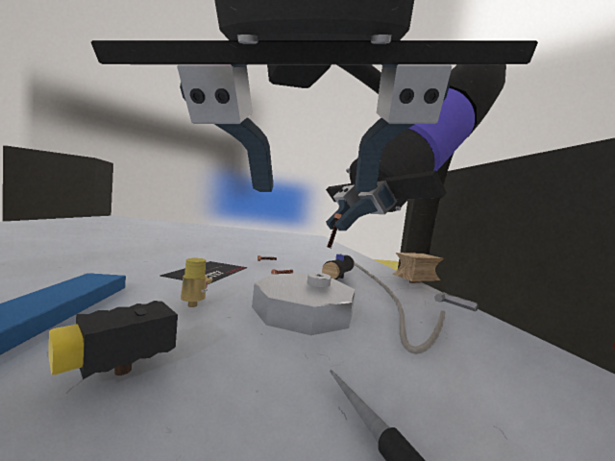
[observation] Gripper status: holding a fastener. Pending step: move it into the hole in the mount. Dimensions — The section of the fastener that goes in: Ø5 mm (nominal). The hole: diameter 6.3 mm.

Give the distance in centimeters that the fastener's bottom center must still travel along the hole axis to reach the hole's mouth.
2.63 cm
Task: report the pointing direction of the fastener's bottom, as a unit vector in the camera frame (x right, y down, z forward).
[-0.32, 0.95, 0.01]
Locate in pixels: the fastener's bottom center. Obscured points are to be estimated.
(328, 247)
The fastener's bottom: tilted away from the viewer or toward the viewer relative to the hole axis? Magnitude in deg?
Unclear from this view: probably between 28° toward and 1° away. I'd look again from closer, or from another side.
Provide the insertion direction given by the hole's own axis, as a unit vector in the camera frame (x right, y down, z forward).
[-0.11, 0.99, 0.08]
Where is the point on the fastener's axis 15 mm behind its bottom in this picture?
(334, 230)
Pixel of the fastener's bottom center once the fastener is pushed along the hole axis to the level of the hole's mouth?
(325, 278)
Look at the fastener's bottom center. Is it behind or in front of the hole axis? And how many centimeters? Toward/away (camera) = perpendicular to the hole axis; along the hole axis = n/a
Can't tell exactly from this view: probably between 1.10 cm in front and 0.40 cm behind. A closer look or another angle would help.
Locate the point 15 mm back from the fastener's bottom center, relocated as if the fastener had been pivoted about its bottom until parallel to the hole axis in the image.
(331, 229)
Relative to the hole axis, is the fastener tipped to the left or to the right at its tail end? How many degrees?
12° right
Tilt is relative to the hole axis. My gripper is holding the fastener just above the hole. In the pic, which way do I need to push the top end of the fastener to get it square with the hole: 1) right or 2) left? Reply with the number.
2
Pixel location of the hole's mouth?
(319, 275)
